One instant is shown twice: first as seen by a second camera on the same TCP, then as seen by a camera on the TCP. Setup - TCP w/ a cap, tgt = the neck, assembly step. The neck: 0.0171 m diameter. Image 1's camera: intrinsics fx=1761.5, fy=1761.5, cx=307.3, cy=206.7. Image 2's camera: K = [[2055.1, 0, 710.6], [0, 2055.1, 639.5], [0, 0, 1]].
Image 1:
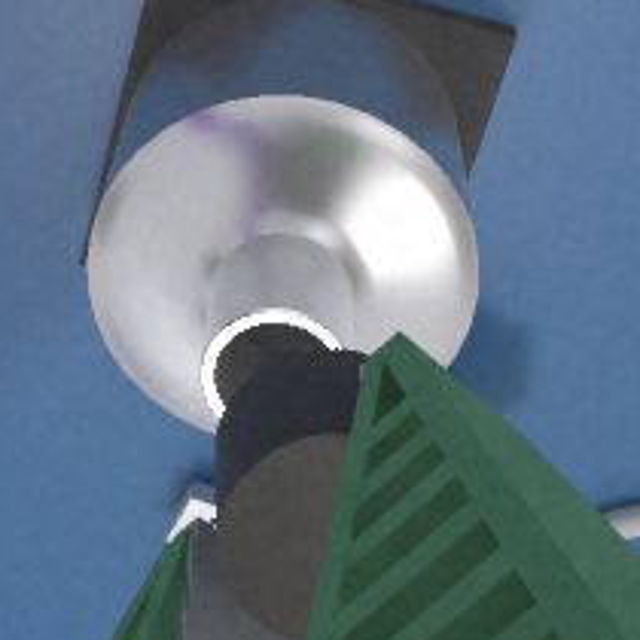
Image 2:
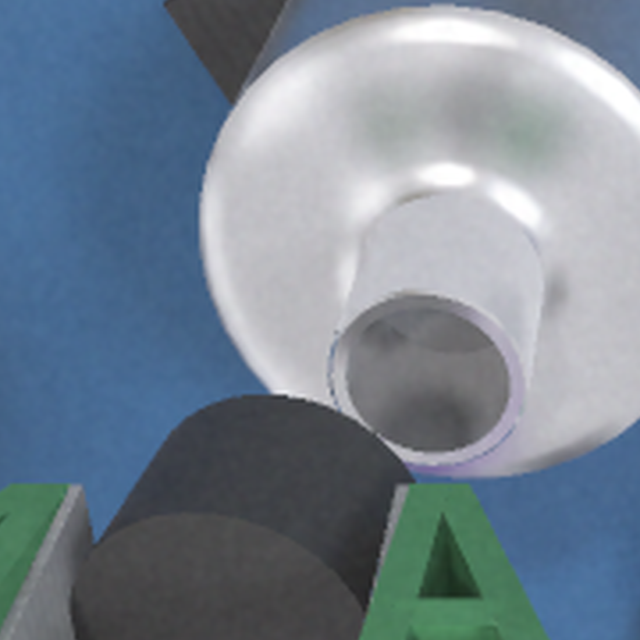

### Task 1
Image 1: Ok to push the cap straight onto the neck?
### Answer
Not yet. Swing the cap's tail end 5° left and 4° to the far side, pivoting on its leading end. Move the cap 5.5 mm left and 5.6 mm to the far side. Then guide it straight on.
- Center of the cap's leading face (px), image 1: [326, 448]
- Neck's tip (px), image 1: [276, 377]
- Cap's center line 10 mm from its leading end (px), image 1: [333, 500]
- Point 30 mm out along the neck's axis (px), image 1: [265, 535]
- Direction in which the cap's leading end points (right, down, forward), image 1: [-0.06, -0.36, 0.93]
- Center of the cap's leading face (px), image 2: [290, 520]
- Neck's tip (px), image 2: [428, 382]
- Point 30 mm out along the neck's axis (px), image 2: [382, 578]
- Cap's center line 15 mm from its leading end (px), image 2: [232, 631]
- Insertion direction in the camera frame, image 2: [0.00, -0.58, 0.81]
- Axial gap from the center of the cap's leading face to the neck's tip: 22.9 mm
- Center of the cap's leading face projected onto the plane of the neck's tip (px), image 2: [335, 376]
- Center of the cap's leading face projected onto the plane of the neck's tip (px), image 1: [327, 335]
